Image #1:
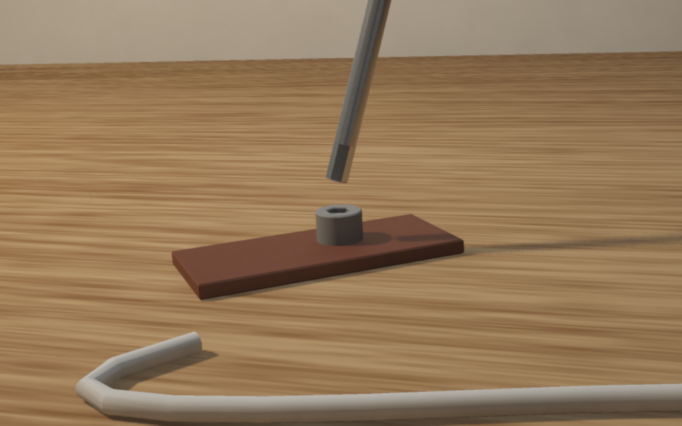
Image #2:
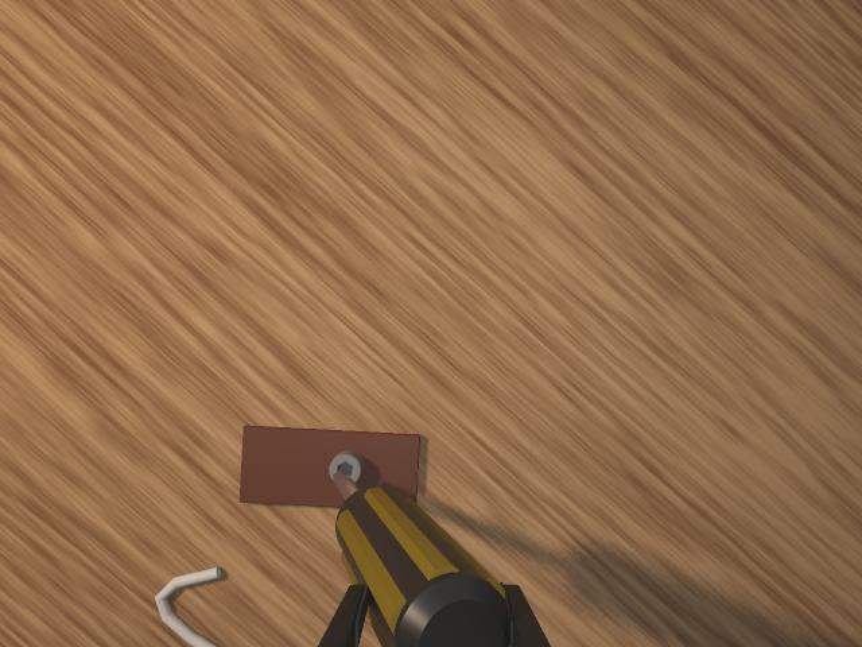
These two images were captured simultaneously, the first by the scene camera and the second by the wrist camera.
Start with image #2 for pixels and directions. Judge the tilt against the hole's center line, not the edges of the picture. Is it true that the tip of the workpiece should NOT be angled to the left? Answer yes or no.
yes
